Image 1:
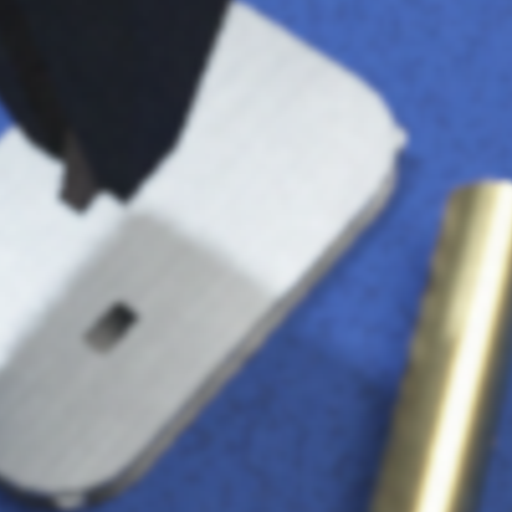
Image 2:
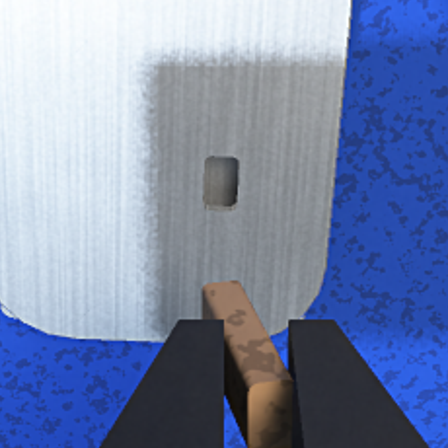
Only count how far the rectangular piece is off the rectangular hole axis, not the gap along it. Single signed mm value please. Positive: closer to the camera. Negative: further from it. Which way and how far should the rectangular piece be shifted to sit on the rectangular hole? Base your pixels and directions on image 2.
-2

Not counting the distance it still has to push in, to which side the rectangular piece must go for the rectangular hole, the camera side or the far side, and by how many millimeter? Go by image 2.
To the far side, 2 mm.

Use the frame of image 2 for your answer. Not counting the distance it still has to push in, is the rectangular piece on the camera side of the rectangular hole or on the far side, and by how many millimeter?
On the camera side, 2 mm.

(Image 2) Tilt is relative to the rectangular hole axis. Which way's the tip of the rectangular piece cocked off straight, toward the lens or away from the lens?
Away

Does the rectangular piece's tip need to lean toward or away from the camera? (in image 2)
It needs to lean toward the camera.

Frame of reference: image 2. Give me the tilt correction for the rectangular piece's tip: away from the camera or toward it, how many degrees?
Toward the camera, 2.8°

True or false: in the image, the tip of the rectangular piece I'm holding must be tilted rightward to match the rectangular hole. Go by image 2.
True

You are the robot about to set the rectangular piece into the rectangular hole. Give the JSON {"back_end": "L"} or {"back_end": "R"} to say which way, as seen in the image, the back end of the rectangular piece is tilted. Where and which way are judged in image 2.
{"back_end": "R"}
